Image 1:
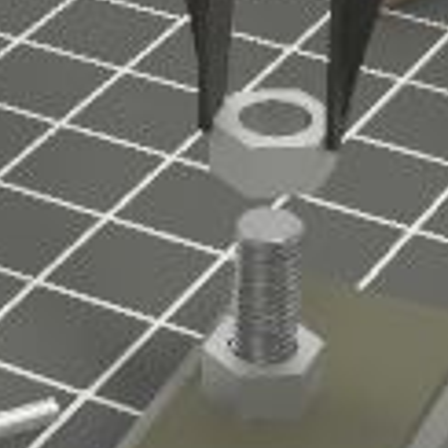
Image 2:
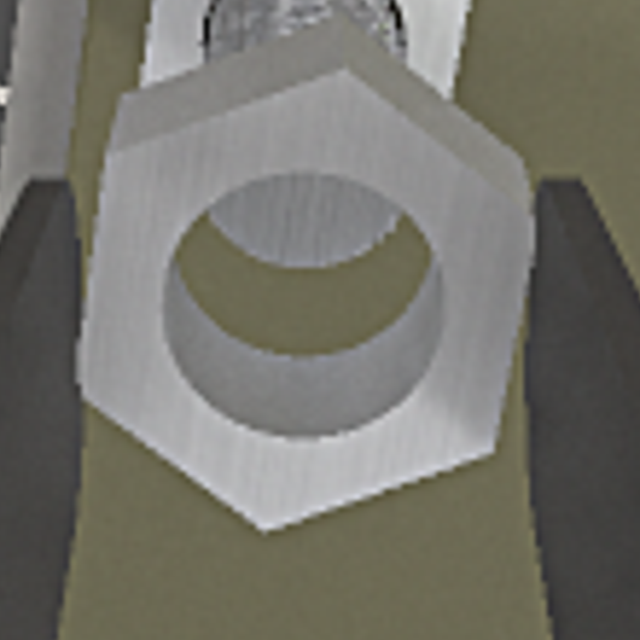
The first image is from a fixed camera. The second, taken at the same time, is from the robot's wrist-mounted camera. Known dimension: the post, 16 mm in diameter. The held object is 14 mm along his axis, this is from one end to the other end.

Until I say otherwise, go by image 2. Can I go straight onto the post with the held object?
Yes. It's lined up and straight, so guide it straight on.
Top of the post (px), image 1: (269, 223)
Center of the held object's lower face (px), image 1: (272, 168)
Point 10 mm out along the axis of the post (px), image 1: (271, 187)
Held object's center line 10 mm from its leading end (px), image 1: (274, 131)
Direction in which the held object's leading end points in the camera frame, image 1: [0.02, 0.84, 0.55]
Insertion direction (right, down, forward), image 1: [0.02, 0.84, 0.55]
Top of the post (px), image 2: (303, 166)
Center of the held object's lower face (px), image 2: (303, 235)
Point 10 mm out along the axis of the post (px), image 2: (303, 211)
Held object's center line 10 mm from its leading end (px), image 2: (303, 287)
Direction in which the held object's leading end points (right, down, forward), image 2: [0.00, -0.36, 0.93]
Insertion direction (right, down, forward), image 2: [0.00, -0.36, 0.93]
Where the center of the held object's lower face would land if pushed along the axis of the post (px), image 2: (303, 166)
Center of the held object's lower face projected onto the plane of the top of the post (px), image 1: (269, 223)

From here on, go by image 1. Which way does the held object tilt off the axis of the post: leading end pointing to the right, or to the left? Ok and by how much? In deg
0°

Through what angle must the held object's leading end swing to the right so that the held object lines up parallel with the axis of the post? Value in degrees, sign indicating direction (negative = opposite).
0
